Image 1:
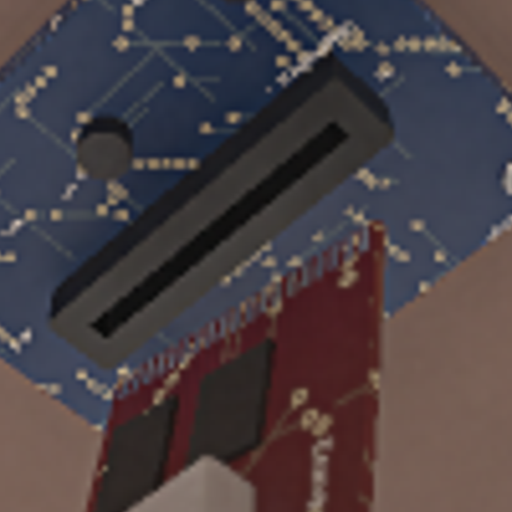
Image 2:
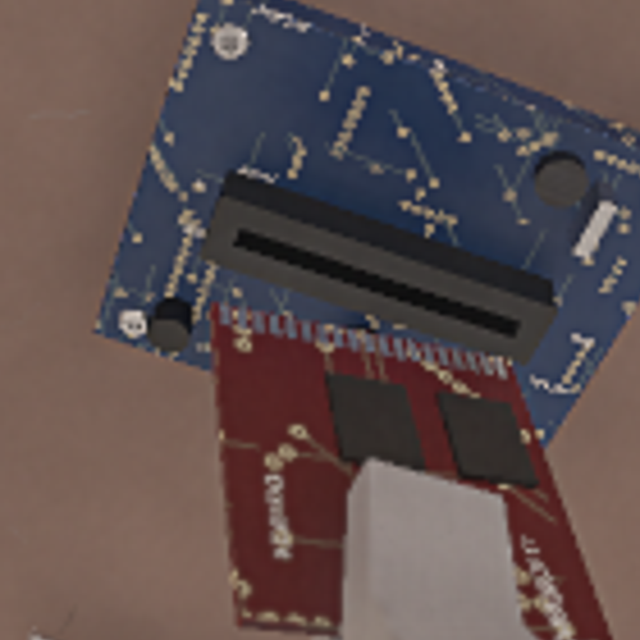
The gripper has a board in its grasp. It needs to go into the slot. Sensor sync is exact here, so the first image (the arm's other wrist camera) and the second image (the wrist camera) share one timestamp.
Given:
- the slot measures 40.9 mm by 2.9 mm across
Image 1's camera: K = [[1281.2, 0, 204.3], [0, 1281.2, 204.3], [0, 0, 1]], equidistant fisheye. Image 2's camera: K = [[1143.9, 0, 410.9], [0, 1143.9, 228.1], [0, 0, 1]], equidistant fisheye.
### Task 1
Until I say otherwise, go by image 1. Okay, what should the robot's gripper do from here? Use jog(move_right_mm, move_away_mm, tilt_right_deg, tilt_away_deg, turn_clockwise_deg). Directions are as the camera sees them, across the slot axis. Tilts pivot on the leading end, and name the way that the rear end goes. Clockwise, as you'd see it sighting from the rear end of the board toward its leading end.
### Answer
jog(-3.1, 0.2, 8, -8, 0)
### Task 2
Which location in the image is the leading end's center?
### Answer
[242, 308]
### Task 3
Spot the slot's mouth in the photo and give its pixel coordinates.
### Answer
[213, 235]
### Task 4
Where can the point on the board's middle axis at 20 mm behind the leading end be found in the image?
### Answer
[219, 451]
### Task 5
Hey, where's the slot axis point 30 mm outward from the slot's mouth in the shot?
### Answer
[215, 402]
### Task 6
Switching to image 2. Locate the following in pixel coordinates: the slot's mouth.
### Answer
[380, 285]
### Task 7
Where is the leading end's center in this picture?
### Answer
[365, 336]
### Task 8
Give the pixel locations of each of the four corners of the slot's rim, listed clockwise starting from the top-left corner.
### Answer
[239, 228], [522, 322], [513, 338], [233, 245]
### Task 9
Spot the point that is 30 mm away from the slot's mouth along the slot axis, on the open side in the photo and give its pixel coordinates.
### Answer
[375, 436]
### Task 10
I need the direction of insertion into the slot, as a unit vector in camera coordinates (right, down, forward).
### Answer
[0.00, -0.53, 0.85]
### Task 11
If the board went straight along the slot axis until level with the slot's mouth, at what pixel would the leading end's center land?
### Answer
[369, 268]
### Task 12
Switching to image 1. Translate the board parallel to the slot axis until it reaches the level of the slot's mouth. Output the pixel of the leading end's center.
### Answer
[239, 233]
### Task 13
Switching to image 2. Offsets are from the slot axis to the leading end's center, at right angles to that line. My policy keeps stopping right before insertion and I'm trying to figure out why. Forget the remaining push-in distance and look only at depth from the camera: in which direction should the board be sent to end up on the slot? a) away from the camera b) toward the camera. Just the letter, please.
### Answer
a
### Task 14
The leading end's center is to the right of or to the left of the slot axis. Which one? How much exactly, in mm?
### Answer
Left, 1.7 mm
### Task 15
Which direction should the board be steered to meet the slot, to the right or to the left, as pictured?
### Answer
It should be steered to the right.
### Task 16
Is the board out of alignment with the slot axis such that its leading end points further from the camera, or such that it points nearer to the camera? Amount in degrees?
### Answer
Nearer, 3°
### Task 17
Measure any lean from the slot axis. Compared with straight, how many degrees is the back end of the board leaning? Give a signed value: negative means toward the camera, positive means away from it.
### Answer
+3°
